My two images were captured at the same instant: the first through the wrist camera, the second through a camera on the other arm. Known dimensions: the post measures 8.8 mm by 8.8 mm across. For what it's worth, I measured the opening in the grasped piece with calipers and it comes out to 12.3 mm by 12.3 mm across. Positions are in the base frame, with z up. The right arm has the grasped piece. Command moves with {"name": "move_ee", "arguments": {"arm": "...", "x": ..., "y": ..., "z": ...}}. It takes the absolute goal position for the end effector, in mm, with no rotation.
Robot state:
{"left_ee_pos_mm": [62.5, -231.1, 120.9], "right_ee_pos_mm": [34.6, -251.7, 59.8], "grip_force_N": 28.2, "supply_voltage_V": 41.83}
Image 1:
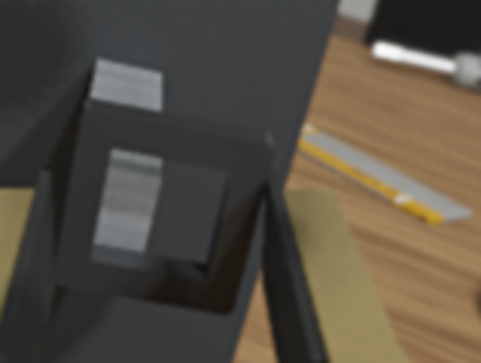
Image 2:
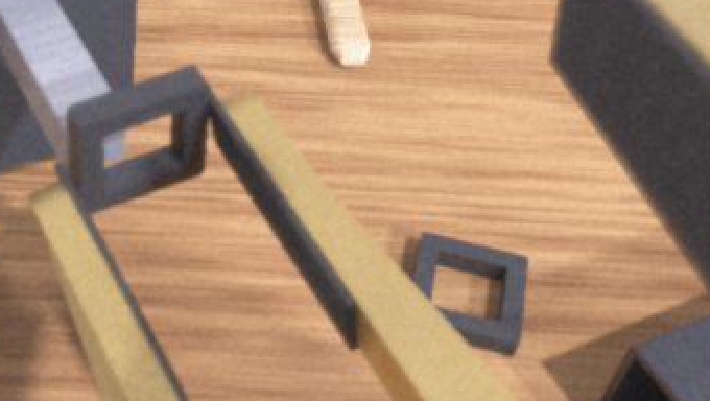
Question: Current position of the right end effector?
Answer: [34.6, -251.7, 59.8]
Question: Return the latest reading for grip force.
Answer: 28.2 N
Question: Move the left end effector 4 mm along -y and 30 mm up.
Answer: {"name": "move_ee", "arguments": {"arm": "left", "x": 62.5, "y": -235.1, "z": 150.9}}
